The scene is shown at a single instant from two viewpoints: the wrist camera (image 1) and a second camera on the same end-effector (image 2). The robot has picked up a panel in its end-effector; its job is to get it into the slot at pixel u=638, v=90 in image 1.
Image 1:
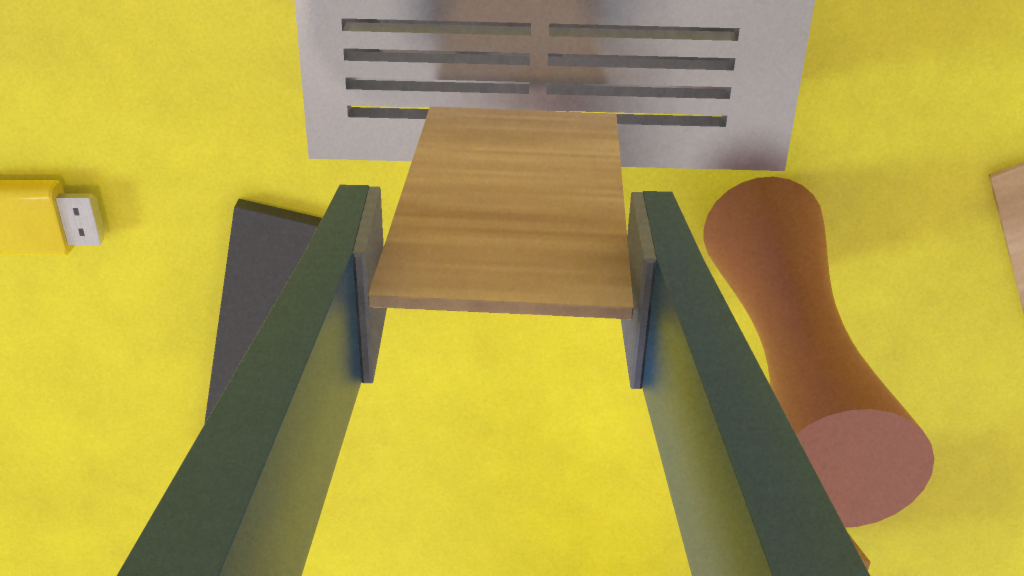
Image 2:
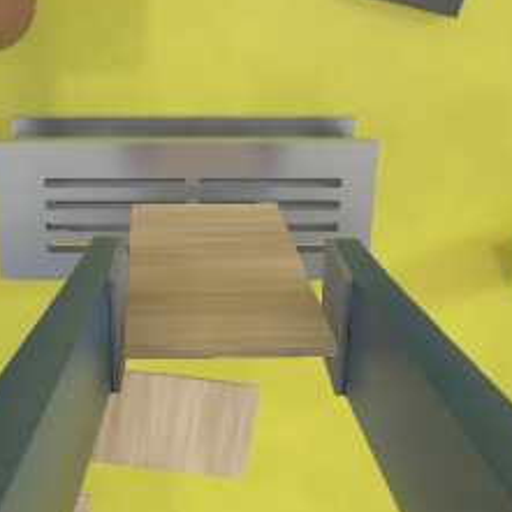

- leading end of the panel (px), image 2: (204, 207)
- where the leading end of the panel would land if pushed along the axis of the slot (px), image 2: (203, 197)
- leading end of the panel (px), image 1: (522, 114)
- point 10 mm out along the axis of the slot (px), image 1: (642, 109)
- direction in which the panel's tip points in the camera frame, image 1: [0.06, -0.51, 0.86]
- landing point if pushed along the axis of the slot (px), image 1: (523, 98)
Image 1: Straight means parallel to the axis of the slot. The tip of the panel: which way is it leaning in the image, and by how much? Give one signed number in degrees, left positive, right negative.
-2°
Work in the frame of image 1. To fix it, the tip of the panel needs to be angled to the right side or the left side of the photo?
It needs to be angled to the left side.
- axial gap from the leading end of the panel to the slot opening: 9 mm
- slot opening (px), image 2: (115, 205)
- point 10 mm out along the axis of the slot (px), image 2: (112, 216)
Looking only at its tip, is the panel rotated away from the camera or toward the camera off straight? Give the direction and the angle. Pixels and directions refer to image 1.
Away from the camera, 2°
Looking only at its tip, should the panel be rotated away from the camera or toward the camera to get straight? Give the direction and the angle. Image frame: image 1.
Toward the camera, 2°
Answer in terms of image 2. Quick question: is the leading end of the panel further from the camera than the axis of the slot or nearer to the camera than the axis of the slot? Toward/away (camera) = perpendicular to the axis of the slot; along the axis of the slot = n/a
nearer
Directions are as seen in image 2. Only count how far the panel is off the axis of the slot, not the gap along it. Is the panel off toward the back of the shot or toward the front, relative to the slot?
Toward the front
